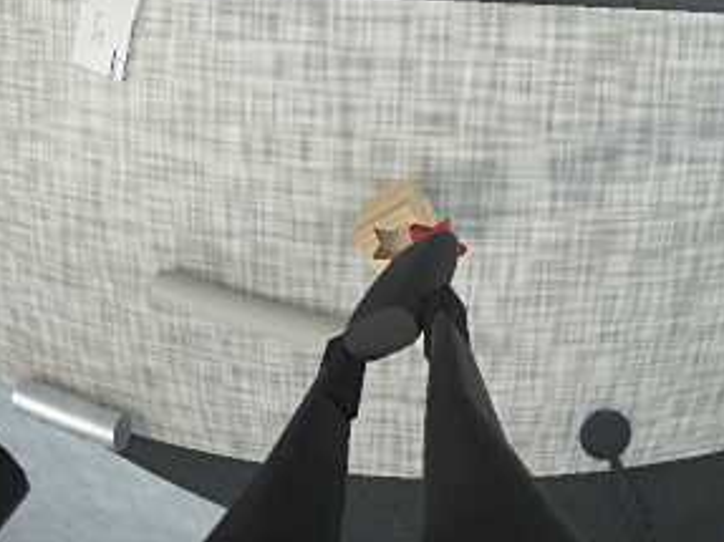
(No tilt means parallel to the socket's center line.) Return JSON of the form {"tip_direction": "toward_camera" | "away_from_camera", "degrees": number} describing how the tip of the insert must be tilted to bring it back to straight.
{"tip_direction": "toward_camera", "degrees": 9}

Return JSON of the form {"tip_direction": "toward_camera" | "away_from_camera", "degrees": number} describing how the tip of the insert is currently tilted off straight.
{"tip_direction": "away_from_camera", "degrees": 9}

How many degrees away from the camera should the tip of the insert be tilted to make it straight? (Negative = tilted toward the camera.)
-9°

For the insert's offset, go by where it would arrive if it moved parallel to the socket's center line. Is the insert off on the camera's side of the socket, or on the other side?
the camera's side

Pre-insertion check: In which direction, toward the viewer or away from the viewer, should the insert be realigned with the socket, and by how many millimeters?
Away from the viewer, 9 mm

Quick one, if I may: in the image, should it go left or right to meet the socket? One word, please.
left

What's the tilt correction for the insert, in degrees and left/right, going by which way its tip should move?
9° left
